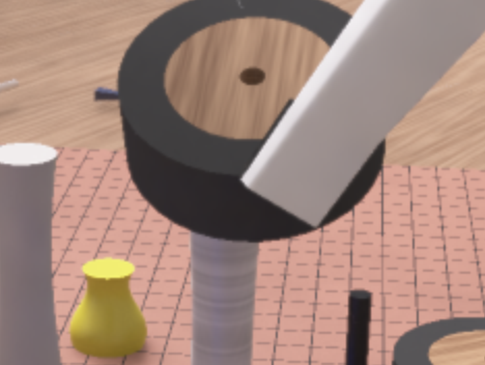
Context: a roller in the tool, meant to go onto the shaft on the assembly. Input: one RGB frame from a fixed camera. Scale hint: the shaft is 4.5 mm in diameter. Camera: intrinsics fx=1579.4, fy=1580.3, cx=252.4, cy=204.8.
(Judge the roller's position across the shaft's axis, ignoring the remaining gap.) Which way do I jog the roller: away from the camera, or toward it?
toward

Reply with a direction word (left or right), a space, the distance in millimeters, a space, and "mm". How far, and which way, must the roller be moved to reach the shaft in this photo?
right 21.3 mm

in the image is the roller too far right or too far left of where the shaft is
too far left

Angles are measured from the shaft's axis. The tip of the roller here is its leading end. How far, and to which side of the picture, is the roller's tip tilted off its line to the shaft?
2.0° to the right

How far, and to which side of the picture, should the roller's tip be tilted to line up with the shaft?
2.0° to the left

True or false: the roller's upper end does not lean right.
true

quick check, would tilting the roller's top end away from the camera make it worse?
no

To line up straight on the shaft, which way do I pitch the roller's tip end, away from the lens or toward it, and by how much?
Toward the lens, 28.0°

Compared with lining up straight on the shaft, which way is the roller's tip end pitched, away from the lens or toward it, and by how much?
Away from the lens, 28.0°
